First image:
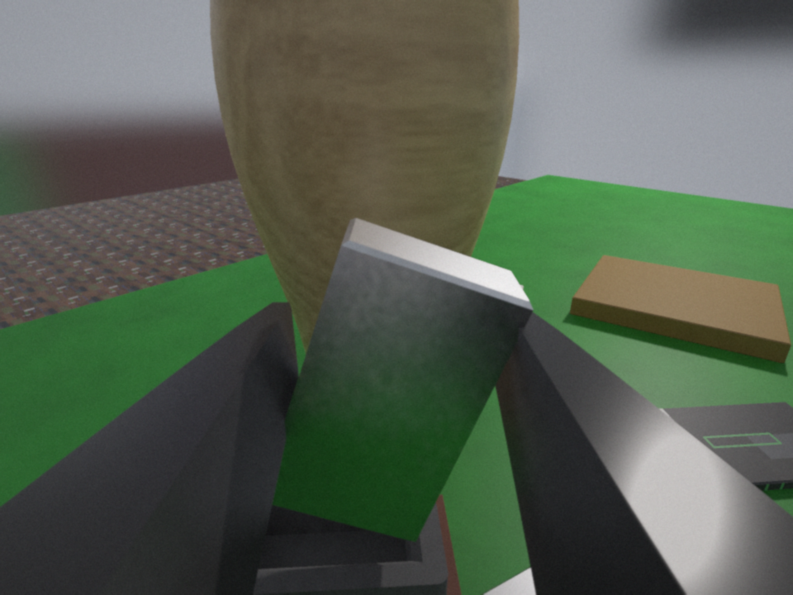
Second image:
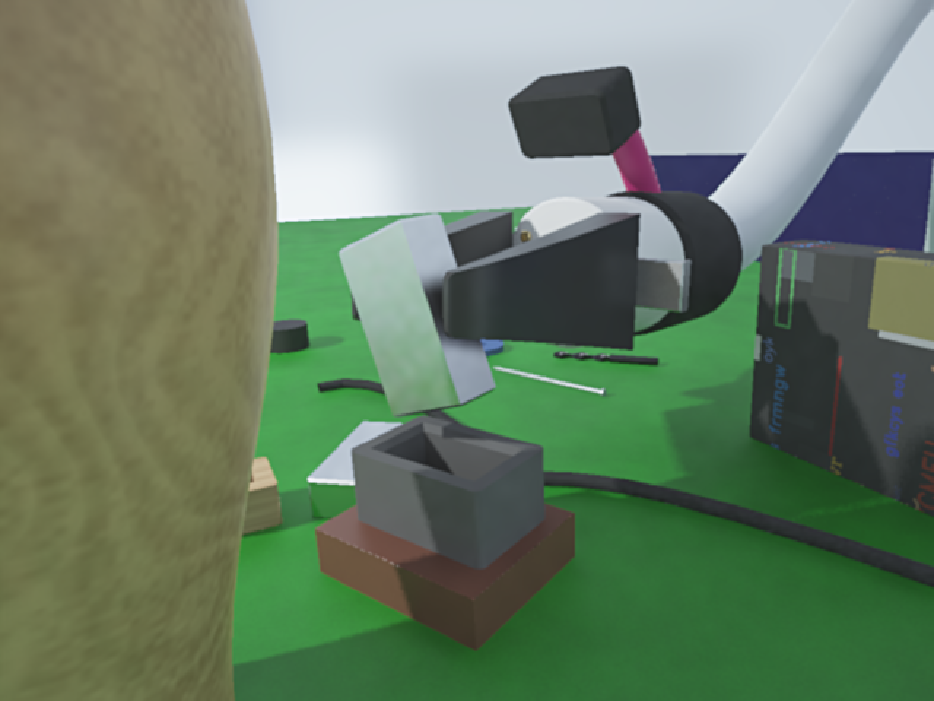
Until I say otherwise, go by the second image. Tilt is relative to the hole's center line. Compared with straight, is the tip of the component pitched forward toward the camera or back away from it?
The tip is pitched forward toward the camera.

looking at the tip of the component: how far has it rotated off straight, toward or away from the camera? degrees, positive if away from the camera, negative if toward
-13.1°

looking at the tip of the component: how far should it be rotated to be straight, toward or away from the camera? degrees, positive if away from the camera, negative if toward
+13.1°

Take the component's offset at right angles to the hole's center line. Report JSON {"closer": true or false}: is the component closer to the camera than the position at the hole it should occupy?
{"closer": false}

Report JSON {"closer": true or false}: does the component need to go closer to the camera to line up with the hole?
{"closer": true}

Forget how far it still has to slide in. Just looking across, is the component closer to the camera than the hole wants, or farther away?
farther away

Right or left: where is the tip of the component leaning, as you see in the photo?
right

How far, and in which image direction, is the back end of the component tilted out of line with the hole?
14.4° to the left

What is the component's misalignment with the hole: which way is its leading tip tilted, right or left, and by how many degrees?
Right, 14.4 degrees
